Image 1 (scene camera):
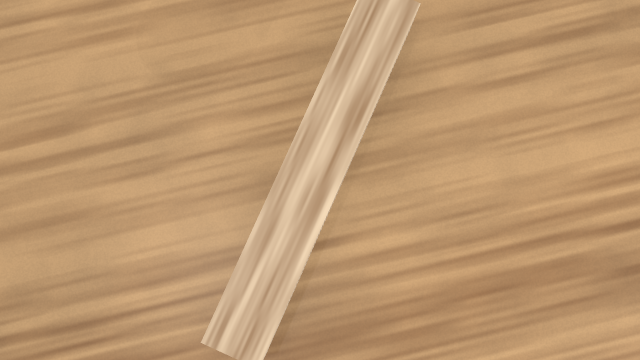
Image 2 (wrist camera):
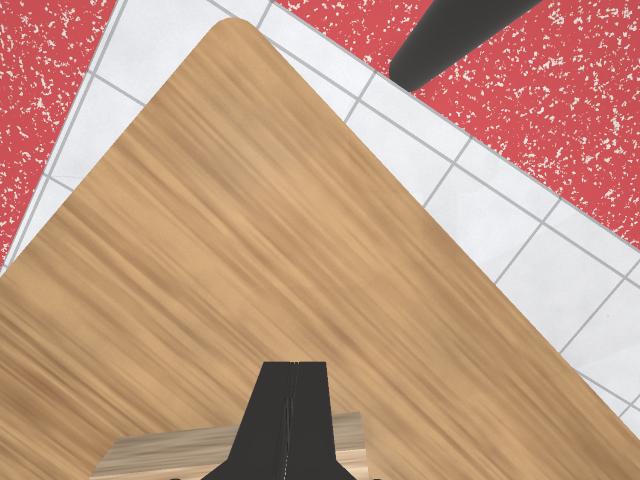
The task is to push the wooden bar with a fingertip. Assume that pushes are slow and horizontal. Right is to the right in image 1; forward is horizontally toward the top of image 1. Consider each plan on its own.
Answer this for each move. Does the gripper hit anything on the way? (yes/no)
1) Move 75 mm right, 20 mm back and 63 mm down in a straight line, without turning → yes
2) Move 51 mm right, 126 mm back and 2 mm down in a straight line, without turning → no
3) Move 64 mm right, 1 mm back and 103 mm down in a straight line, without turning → yes
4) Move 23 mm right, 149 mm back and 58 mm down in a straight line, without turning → yes
